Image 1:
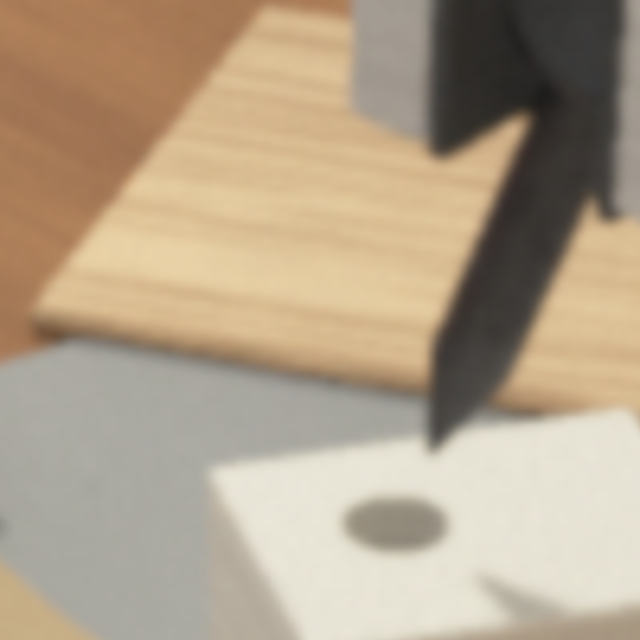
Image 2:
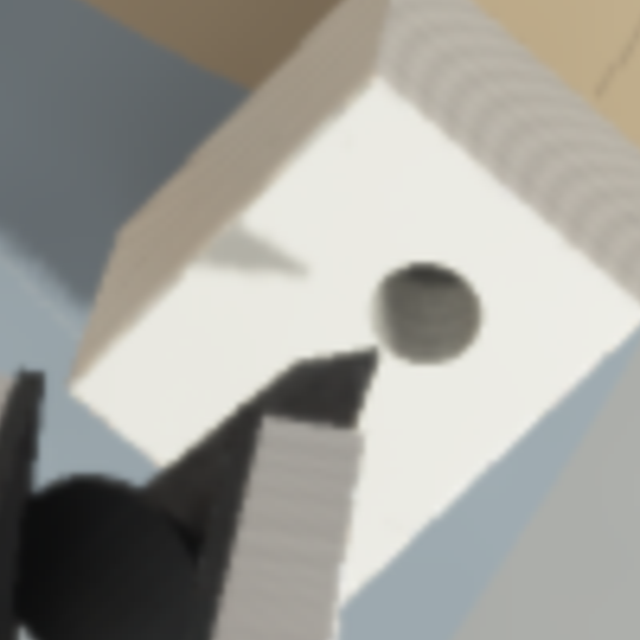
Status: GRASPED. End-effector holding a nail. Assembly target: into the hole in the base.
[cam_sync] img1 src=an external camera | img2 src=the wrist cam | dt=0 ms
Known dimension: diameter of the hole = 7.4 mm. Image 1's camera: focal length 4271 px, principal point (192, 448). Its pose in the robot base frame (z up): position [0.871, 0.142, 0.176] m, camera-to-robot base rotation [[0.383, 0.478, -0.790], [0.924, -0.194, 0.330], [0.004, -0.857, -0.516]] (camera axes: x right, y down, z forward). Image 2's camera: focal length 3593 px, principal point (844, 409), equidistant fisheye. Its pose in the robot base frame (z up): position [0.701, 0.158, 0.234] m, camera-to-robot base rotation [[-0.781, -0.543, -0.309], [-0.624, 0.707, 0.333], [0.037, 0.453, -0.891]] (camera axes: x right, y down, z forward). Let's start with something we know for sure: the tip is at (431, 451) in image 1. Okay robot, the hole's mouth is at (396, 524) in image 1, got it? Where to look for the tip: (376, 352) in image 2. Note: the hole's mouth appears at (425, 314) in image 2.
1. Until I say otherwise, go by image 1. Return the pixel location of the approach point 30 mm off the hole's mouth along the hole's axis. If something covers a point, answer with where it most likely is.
(410, 118)
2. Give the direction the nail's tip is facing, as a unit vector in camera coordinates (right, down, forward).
[-0.26, 0.69, 0.68]
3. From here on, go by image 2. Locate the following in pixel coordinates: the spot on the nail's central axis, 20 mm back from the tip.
(233, 474)
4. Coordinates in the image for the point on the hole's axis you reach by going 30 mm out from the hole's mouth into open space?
(390, 541)
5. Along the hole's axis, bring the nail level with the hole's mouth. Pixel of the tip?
(384, 306)
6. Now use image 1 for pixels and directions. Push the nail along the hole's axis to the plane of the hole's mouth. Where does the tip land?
(427, 538)
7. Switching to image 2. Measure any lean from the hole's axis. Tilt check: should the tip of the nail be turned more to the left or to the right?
left
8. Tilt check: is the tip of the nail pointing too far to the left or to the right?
right
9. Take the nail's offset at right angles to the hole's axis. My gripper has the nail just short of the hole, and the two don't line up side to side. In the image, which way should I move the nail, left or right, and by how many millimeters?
Right, 2.7 mm
